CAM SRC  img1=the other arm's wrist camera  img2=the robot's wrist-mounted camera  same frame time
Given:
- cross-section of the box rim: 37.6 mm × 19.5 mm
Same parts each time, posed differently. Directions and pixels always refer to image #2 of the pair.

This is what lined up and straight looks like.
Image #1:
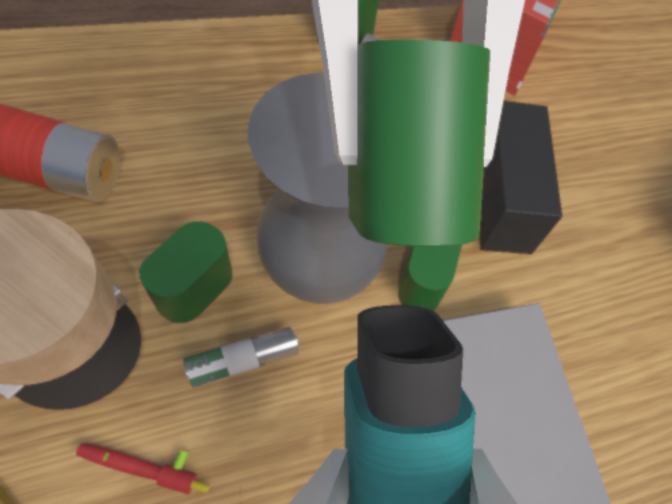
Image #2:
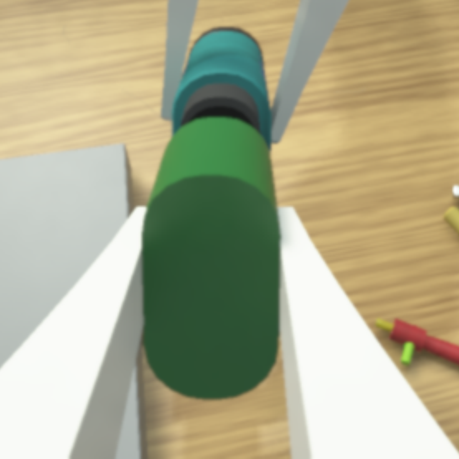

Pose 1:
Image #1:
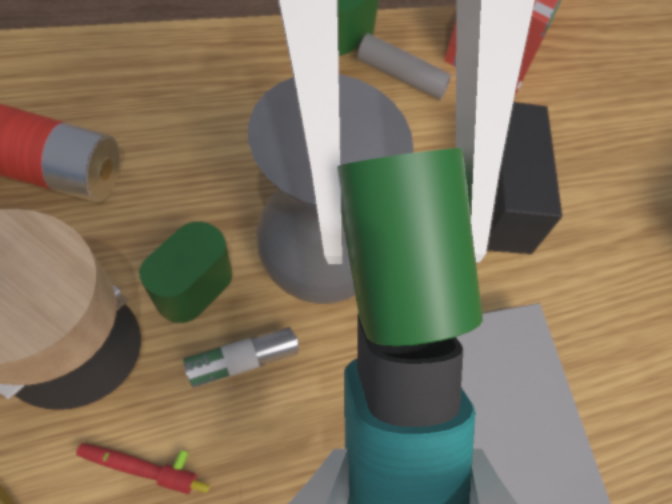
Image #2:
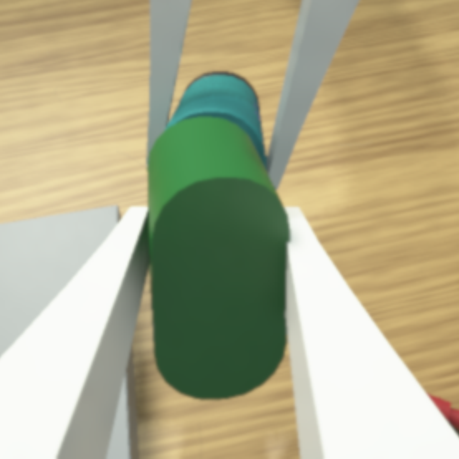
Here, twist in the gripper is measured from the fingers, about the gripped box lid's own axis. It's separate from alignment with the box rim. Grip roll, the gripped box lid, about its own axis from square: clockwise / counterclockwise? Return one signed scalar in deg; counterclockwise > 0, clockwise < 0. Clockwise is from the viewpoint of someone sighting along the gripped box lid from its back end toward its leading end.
-0.5

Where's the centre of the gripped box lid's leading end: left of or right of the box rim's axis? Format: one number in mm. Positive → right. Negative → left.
-1.9

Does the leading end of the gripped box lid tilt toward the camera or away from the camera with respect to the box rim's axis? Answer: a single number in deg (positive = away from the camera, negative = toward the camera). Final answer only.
-5.4

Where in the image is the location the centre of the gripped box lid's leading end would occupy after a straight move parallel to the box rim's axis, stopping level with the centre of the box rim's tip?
[203, 203]

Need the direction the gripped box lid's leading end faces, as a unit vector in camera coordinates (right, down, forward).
[-0.16, -0.22, 0.96]

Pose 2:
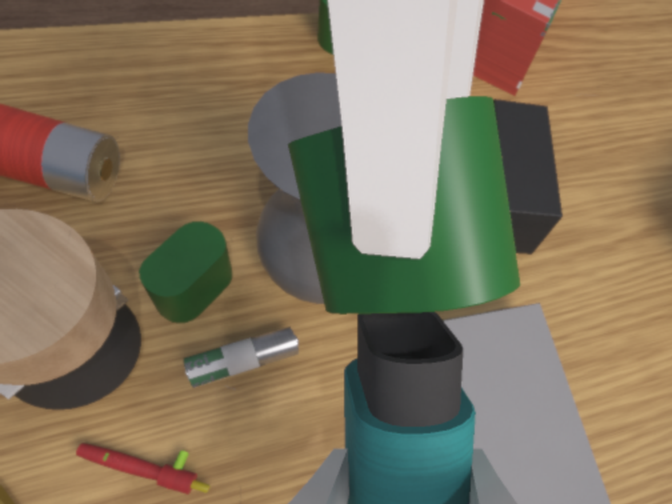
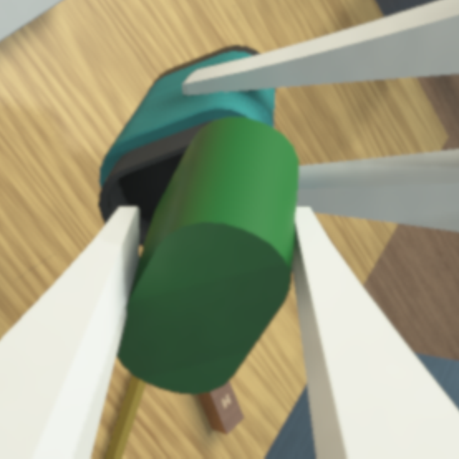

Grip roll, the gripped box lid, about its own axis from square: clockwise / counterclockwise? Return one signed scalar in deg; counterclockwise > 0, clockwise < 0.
-24.5

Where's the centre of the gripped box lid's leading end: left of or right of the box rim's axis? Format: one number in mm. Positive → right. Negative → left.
10.0

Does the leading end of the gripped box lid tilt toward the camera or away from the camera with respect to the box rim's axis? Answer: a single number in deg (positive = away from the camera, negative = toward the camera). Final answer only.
-13.6

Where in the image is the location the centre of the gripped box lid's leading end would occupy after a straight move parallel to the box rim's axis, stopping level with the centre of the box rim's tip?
[227, 176]

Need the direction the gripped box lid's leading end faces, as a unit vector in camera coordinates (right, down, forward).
[0.11, -0.44, 0.89]

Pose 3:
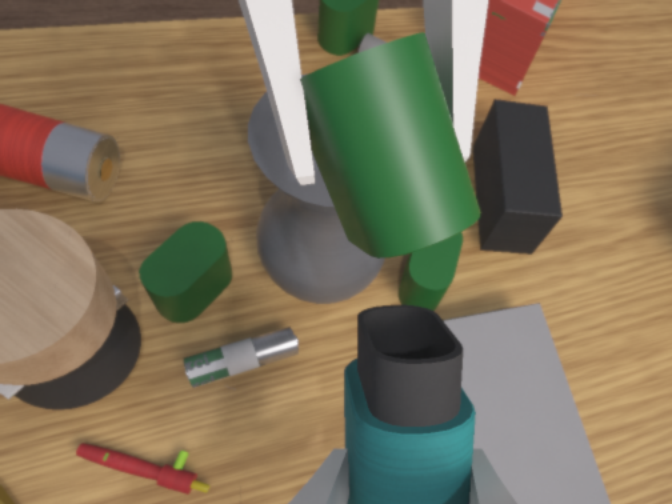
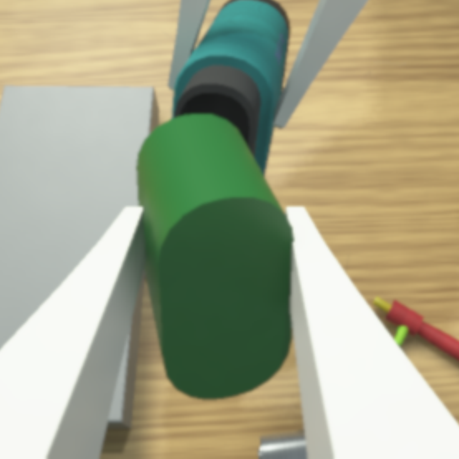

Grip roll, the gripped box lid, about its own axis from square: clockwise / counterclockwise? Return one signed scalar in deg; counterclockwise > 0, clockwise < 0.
0.2

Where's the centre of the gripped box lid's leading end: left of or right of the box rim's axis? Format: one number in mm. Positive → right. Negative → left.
0.0

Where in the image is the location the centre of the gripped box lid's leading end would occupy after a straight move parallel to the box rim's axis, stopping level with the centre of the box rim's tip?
[210, 157]

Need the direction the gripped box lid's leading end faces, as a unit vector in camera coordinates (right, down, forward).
[-0.25, -0.34, 0.91]
